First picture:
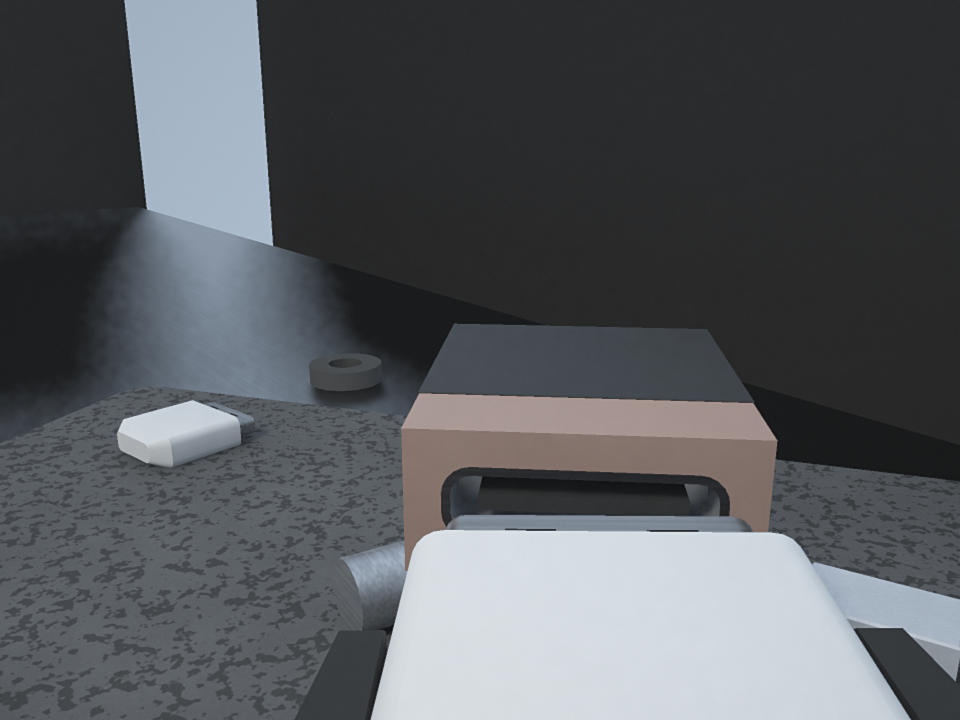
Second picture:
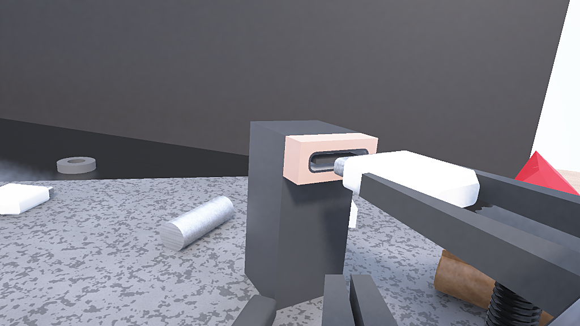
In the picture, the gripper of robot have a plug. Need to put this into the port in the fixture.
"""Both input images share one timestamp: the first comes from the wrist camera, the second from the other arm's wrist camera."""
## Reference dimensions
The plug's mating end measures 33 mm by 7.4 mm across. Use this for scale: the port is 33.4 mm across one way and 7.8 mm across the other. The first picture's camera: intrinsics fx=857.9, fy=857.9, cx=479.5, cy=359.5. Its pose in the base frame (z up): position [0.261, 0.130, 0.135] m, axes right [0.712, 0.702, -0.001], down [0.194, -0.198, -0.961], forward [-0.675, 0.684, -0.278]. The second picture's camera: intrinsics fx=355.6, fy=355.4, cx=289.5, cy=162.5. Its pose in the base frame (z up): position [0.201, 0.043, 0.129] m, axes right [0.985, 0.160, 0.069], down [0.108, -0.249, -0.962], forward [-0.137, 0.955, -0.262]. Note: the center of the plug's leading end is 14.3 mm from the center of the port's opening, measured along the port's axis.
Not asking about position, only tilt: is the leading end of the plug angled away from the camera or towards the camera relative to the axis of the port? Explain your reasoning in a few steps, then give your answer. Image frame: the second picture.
Leading end at (362, 162)
30 mm back along its center line: (418, 183)
If it were straight, that would be at (415, 183)
The difference has a component of 2.3 px away from the camera
At about 1.69 px/mm, that's 2.3 / 1.69 = 1.4 mm
Its back end leans asin(1.4 / 30) = 3° that way, so its leading end points towards the camera
Final answer: towards
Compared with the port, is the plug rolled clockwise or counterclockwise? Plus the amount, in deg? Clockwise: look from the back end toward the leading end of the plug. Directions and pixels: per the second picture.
1° counterclockwise
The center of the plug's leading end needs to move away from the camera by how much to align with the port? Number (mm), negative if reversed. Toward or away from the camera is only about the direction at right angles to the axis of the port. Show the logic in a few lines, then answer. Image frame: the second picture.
The second picture: leading end at (362, 162), port at (339, 160)
The first picture: leading end at (597, 545), port at (582, 508)
Let g be the gap along the axis, d the offset away from the second picture's camera, and s the offset downward in the second picture
s ≈ -2.8 mm
In the second picture it looks 9.5 mm out along the axis: 0.66 g + 0.75 d + 0.01 s = 9.5
In the first picture it looks 1.4 mm across the axis (right is positive): 0.91 d - 0.42 s = 1.4
Solving: g = 14.2 mm, d = 0.2 mm
Final answer: -0.2
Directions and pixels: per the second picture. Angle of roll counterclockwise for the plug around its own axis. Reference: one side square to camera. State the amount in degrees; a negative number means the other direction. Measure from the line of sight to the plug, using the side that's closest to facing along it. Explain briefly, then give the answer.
Across its leading end, its midline runs from (361, 170) to (363, 154)
Square to the camera, that would run from (359, 170) to (365, 154)
So it's rolled about 20° counterclockwise
Final answer: 20
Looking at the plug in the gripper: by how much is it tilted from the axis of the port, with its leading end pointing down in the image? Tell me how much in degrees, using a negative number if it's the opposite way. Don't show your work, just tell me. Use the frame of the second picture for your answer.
1
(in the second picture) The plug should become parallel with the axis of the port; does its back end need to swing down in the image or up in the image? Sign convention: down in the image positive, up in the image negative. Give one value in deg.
1
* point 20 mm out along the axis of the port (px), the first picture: (586, 594)
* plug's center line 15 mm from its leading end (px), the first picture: (611, 625)
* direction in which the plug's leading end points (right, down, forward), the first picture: [0.05, -0.28, 0.96]
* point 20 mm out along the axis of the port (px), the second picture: (368, 172)
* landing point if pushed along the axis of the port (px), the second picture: (342, 154)
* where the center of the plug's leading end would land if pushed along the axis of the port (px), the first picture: (593, 490)
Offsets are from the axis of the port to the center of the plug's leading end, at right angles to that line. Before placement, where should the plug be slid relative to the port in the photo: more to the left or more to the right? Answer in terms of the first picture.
It should be slid more to the left.
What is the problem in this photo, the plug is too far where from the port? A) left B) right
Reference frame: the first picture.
B
